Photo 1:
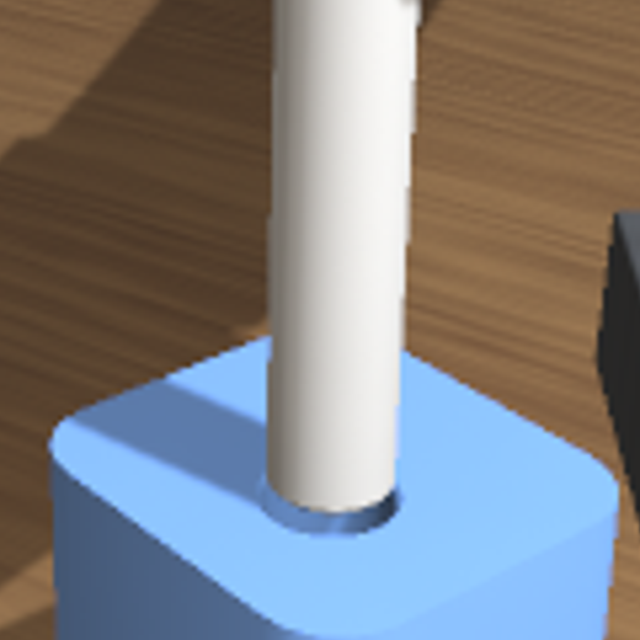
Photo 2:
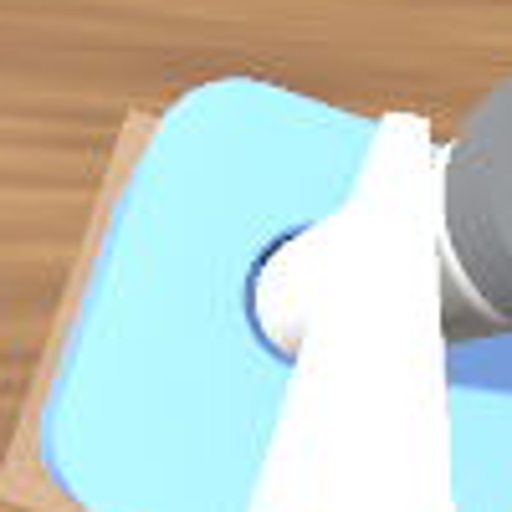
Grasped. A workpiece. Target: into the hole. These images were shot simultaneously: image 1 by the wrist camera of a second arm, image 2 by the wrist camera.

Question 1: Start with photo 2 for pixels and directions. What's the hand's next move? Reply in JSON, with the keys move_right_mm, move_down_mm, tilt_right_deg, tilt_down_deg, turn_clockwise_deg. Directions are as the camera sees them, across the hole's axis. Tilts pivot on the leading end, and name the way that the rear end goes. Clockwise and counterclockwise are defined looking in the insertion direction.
{"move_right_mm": 0.0, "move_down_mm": -0.4, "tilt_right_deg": 0, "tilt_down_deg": 0, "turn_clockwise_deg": 0}
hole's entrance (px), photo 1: (328, 495)
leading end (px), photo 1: (330, 481)
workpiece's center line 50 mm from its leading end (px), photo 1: (342, 131)
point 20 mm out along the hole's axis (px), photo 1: (333, 362)
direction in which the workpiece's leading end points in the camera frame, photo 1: [0.00, 0.90, 0.43]
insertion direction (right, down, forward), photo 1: [0.00, 0.90, 0.43]
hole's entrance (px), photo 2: (319, 298)
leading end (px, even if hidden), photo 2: (322, 300)
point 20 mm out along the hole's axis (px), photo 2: (350, 285)
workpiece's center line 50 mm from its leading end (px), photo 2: (415, 263)
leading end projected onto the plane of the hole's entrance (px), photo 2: (319, 301)
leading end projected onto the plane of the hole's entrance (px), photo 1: (329, 493)
